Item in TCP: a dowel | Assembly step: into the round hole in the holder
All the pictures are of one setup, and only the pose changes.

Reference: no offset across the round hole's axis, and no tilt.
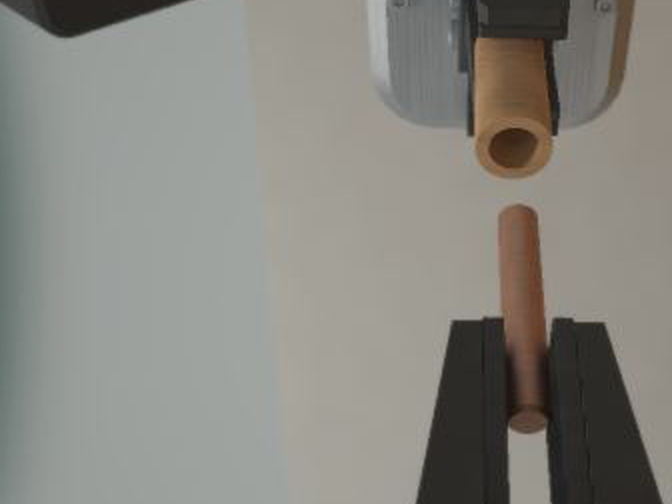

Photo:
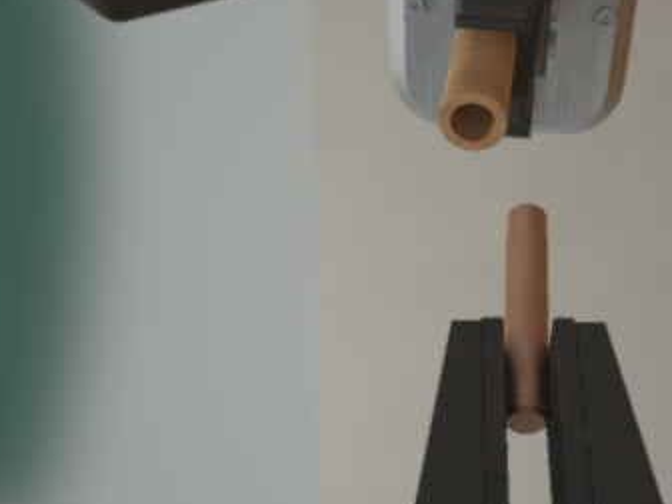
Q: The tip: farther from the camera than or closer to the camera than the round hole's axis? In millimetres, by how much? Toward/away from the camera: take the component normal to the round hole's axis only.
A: Closer, 7.1 mm
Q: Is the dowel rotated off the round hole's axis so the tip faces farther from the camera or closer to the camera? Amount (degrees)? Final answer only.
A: Closer, 2°

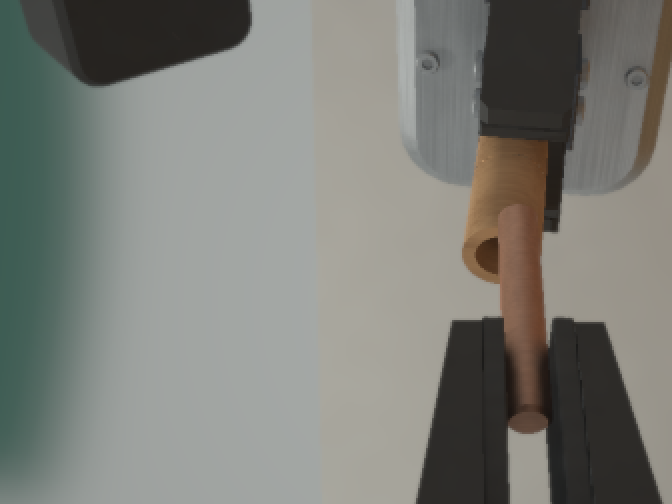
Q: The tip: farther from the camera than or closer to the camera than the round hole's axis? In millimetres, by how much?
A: Closer, 8.0 mm
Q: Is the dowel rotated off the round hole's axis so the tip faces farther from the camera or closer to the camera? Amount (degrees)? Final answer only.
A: 0°

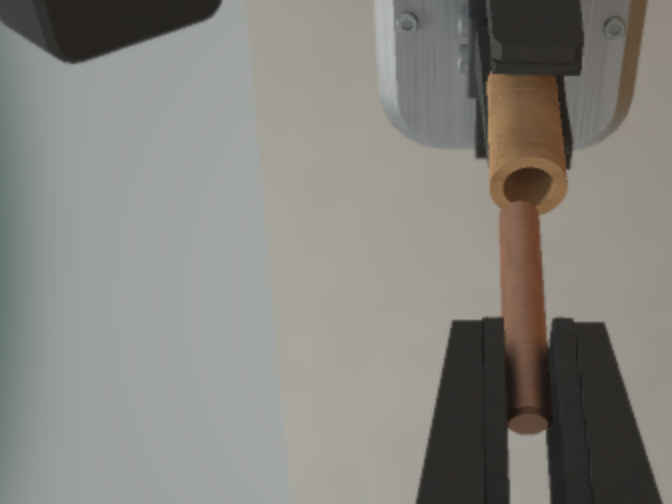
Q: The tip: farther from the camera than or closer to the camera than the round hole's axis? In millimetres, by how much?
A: Closer, 3.8 mm
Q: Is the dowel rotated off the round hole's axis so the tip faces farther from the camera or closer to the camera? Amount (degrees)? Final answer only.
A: Closer, 2°

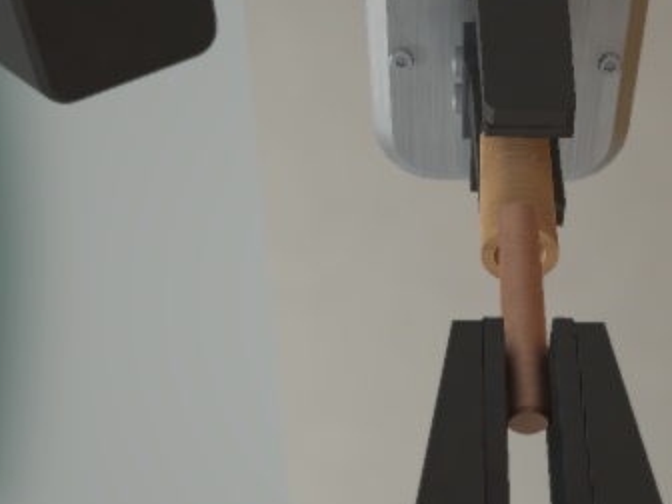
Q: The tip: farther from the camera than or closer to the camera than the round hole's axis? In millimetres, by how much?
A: Closer, 9.4 mm
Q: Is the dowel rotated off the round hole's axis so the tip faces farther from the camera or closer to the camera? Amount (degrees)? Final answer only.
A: 0°

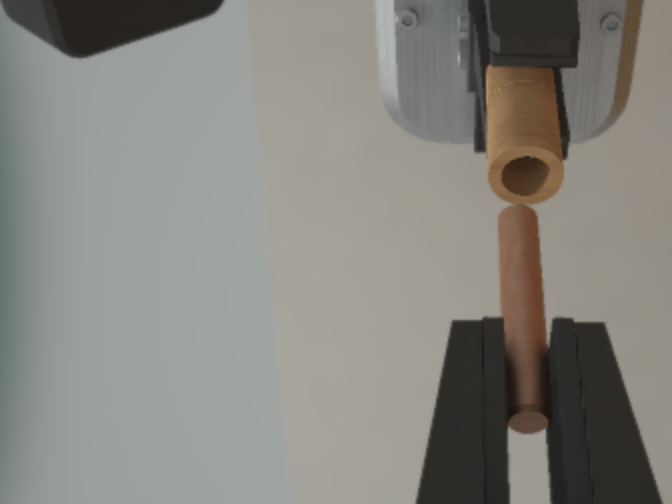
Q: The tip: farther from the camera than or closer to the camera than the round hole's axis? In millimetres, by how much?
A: Closer, 4.2 mm
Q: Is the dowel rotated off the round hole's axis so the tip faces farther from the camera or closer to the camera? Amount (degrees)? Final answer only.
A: 0°

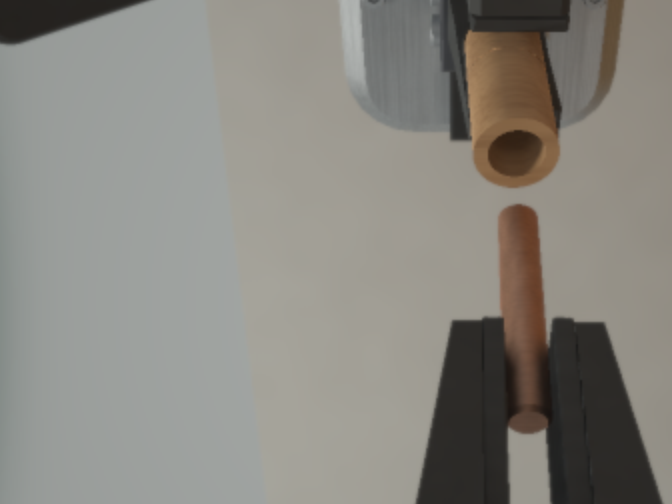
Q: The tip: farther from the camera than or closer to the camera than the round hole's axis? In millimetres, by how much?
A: Farther, 7.3 mm

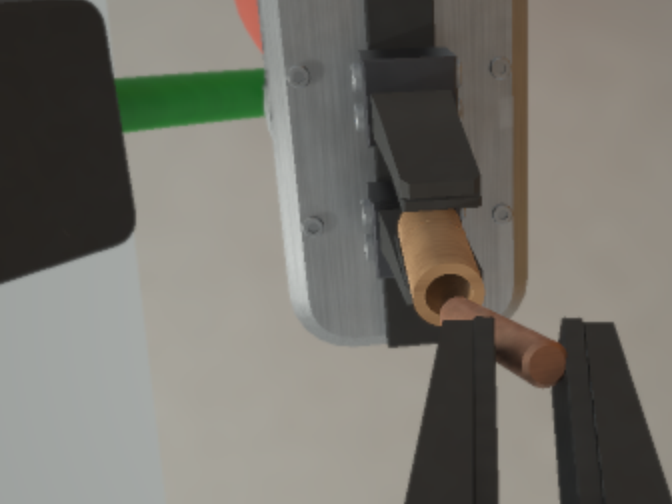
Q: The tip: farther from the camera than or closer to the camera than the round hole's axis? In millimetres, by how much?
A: Closer, 3.6 mm
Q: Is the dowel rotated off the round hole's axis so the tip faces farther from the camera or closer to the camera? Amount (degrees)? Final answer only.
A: Farther, 17°
